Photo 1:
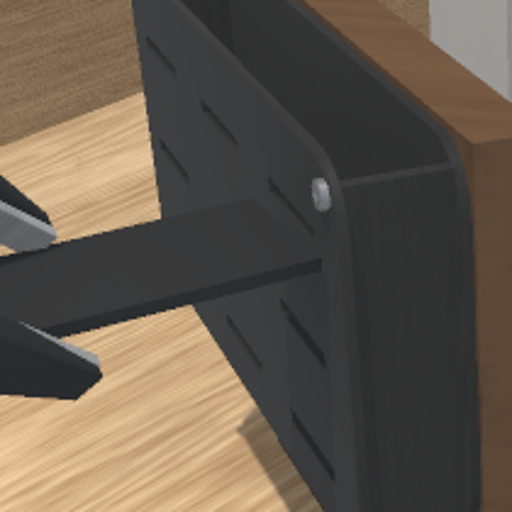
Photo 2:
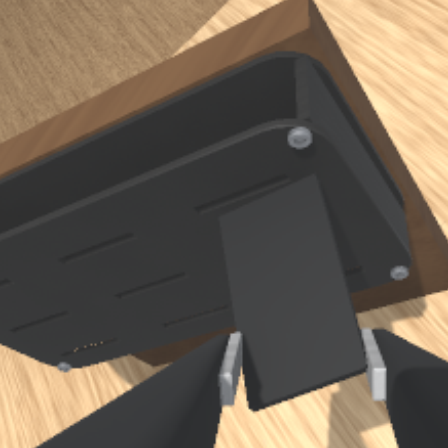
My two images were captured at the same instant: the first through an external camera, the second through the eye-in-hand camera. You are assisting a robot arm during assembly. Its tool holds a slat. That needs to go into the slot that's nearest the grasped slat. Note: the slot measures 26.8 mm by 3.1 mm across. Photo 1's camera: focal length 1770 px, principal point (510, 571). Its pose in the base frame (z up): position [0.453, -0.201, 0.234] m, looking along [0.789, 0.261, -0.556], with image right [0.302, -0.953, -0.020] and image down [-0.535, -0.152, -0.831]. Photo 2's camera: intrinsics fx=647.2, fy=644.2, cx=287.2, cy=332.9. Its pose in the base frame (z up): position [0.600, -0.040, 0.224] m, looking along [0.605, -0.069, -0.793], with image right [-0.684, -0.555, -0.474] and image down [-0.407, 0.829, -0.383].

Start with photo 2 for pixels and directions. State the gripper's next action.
Tilt the slat's tail end 8.1° to the left and 5.8° away from the viewer, pivoting on its tip. Roll it 4.5° anticlockwise, as seen from its tail end. Move the slat 6.7 mm to the left and 2.8 mm away from the viewer. Then push it straight in.

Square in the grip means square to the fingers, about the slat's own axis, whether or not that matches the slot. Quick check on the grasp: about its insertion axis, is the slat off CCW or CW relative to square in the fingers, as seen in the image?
CCW
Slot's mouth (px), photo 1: (290, 209)
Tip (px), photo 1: (286, 233)
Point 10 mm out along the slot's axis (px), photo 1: (235, 219)
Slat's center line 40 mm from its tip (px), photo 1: (65, 287)
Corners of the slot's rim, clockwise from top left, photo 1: (267, 175), (313, 228), (314, 246), (269, 192)
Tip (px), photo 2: (267, 198)
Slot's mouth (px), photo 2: (240, 194)
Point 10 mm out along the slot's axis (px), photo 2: (240, 227)
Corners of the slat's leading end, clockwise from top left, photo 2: (218, 216), (314, 172), (318, 179), (223, 222)
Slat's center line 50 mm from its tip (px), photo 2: (305, 375)
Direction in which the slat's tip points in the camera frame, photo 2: [-0.17, -0.84, 0.52]
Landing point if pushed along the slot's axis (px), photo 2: (267, 187)
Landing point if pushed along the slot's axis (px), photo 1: (303, 230)

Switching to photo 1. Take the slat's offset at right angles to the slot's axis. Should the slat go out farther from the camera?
Yes

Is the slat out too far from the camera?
No
